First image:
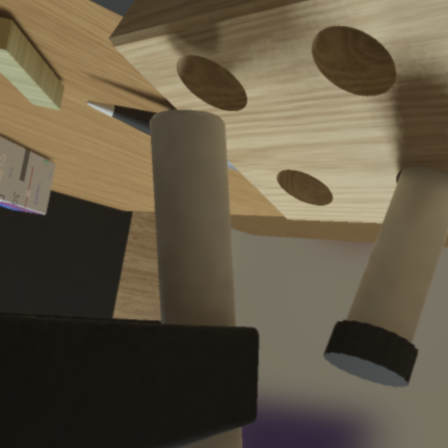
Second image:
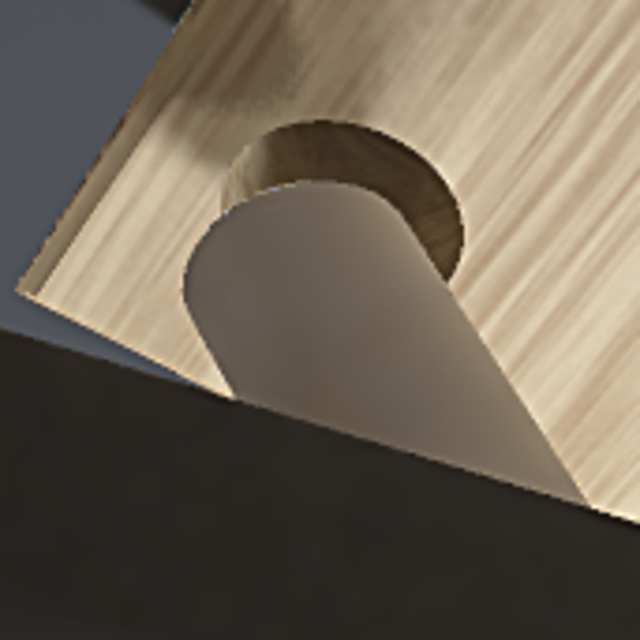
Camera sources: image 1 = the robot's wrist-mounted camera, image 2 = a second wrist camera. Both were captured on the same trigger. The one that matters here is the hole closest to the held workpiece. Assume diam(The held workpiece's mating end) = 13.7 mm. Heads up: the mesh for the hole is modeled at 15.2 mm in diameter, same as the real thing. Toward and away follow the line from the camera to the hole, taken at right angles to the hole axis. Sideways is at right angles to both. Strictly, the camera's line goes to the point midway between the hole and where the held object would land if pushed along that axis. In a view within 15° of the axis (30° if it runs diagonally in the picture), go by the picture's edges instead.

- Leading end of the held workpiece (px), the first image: [188, 118]
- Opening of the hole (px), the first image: [212, 84]
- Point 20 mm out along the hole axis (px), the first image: [167, 163]
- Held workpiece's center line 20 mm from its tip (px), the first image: [193, 223]
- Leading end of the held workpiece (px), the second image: [295, 261]
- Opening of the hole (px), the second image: [344, 223]
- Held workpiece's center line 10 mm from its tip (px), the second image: [357, 364]
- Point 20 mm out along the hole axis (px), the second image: [281, 384]
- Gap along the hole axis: 11 mm
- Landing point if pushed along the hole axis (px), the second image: [330, 178]
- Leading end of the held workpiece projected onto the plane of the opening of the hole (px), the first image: [213, 74]

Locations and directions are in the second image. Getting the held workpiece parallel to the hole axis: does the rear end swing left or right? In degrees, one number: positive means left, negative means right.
32

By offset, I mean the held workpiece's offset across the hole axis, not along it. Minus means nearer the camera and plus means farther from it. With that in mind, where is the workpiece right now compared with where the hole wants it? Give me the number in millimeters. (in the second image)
-3 mm
